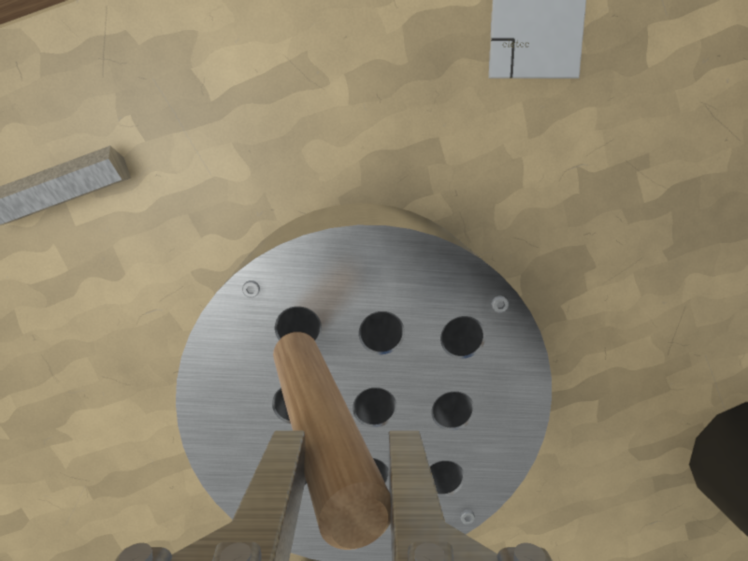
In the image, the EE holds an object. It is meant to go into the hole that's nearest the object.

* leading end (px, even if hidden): (295, 351)
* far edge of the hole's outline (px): (293, 347)
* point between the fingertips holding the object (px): (347, 454)
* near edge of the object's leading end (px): (298, 335)
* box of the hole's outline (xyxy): [276, 308, 319, 348]
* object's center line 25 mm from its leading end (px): (306, 382)
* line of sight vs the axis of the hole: 21.2°
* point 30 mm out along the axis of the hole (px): (290, 362)
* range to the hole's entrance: 19.1 cm
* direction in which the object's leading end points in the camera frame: [-0.29, -0.26, 0.92]
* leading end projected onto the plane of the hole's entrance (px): (298, 338)
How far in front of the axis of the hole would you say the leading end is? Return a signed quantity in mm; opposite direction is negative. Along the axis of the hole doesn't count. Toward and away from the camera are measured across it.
-3.7
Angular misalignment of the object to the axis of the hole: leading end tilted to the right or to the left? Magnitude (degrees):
left, 13.2°
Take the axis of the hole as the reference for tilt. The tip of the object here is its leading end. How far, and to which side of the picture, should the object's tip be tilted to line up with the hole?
13.2° to the right
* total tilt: 13.5°
